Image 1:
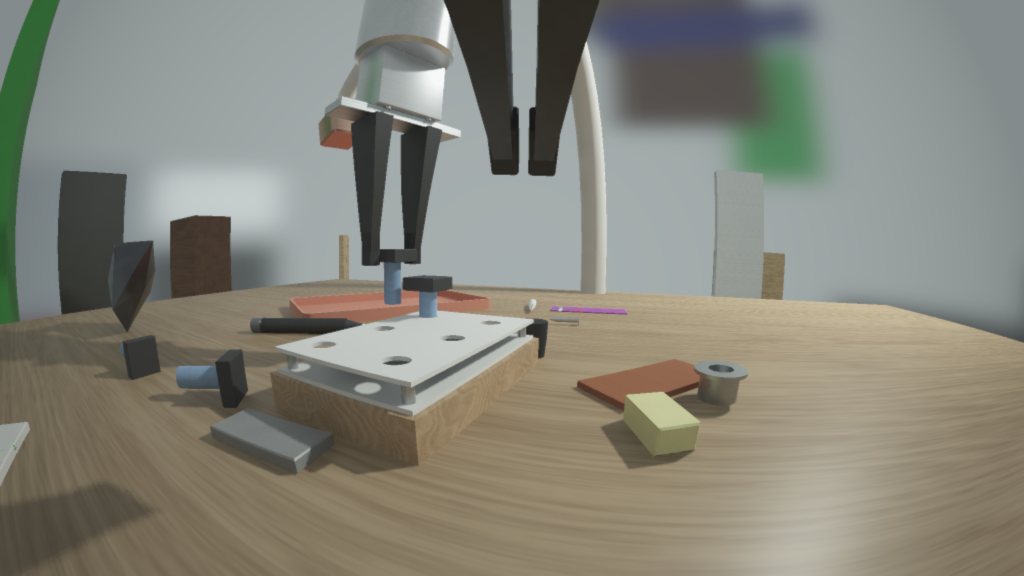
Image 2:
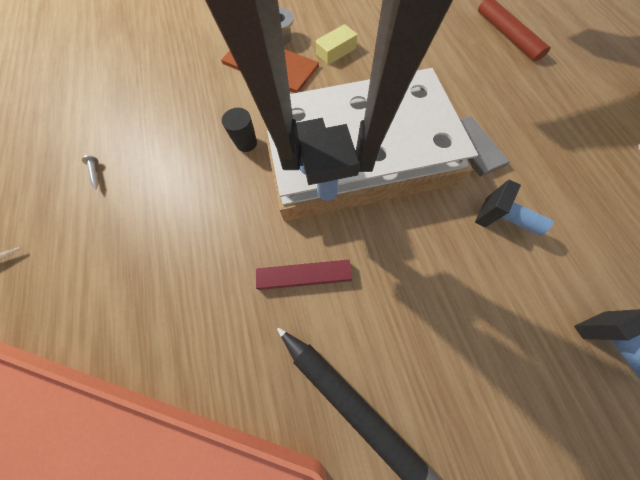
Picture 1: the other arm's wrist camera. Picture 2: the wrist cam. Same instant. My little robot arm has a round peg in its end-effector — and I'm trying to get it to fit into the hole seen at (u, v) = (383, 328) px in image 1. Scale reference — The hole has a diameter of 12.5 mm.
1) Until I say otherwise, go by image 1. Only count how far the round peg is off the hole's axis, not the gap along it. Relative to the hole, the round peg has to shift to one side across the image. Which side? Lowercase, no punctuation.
left
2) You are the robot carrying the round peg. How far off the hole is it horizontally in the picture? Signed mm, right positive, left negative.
+6.0 mm
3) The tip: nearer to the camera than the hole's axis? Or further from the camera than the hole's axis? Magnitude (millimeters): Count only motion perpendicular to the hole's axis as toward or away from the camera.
44.3 mm further
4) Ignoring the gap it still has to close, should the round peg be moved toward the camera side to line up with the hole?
Yes
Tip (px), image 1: (392, 303)
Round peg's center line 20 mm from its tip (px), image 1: (392, 272)
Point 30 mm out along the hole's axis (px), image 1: (382, 272)
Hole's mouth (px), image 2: (377, 153)
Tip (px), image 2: (327, 191)
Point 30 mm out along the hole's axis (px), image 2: (388, 113)
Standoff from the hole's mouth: 7.1 mm
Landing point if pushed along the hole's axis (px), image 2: (327, 198)
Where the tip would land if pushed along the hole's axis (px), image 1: (393, 314)
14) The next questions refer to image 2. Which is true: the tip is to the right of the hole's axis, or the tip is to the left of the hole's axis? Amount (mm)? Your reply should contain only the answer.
25.3 mm left
